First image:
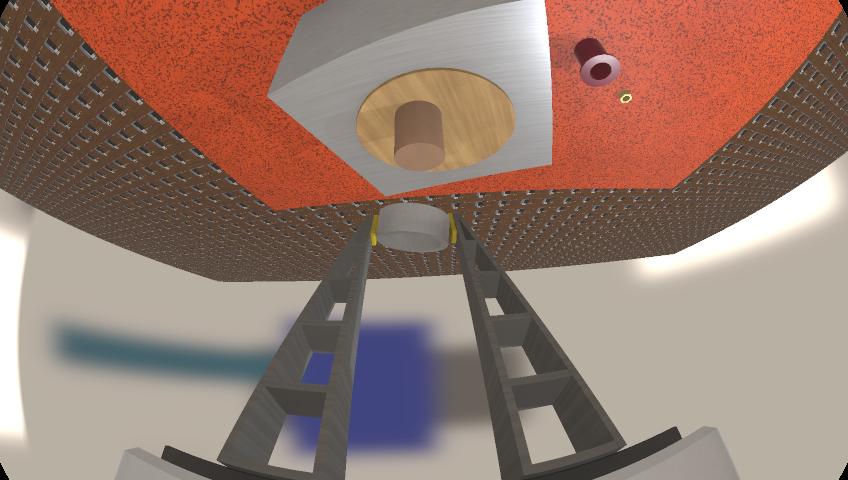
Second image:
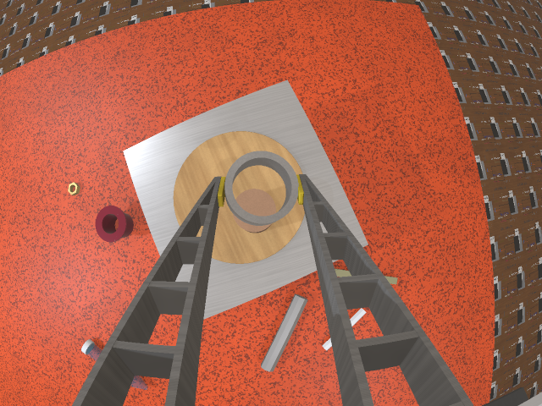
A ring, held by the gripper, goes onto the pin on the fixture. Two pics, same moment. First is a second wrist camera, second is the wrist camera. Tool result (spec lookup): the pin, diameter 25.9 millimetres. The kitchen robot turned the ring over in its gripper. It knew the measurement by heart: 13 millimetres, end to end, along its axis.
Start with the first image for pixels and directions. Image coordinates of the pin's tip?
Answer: [419, 158]
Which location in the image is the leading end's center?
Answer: [414, 216]
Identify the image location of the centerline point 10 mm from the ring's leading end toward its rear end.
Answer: [412, 236]
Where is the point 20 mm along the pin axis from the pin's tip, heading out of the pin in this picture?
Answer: [421, 193]
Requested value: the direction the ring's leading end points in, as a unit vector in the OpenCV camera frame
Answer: [0.08, -0.95, 0.29]
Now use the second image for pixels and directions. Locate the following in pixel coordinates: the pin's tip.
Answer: [254, 210]
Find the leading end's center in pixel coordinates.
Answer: [259, 191]
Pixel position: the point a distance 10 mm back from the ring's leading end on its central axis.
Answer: [261, 187]
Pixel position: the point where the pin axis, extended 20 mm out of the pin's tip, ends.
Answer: [253, 206]
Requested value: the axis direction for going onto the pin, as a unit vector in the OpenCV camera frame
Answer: [-0.03, 0.13, 0.99]
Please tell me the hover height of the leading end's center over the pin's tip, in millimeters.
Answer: 30
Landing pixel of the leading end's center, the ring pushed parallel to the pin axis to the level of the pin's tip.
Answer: [259, 199]
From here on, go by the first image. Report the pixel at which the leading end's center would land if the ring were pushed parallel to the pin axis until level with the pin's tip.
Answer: [413, 164]
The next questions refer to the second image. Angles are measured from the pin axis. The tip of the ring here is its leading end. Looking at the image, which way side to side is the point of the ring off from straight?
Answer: Left
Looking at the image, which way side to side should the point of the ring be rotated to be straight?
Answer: Right
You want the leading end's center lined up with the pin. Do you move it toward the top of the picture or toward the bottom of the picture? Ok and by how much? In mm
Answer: 6 mm down
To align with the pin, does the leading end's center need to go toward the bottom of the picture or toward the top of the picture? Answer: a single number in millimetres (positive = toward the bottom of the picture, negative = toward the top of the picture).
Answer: 6
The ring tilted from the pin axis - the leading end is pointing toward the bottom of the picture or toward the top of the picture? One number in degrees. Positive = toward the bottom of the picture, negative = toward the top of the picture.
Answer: 2
